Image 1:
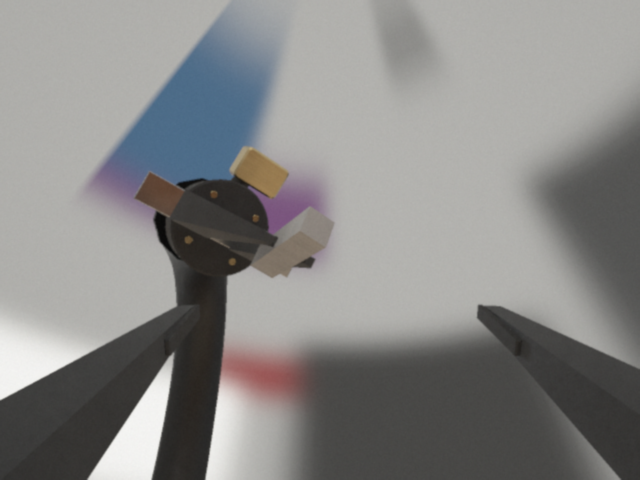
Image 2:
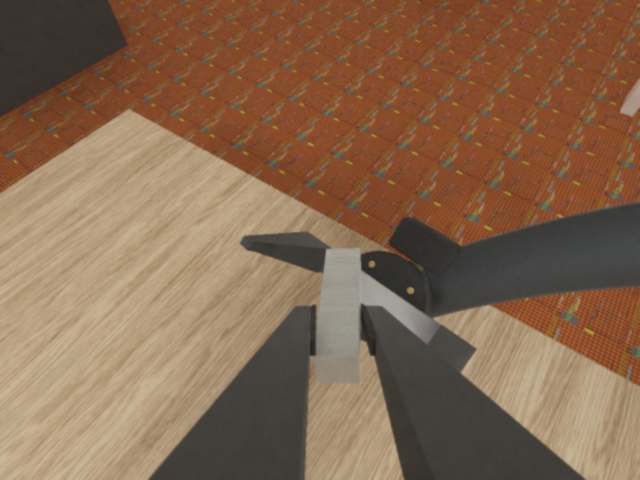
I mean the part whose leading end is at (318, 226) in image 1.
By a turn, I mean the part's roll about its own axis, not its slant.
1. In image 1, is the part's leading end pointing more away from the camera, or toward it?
Toward

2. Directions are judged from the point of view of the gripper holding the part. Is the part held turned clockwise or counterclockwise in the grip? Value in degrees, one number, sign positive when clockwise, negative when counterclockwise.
-6
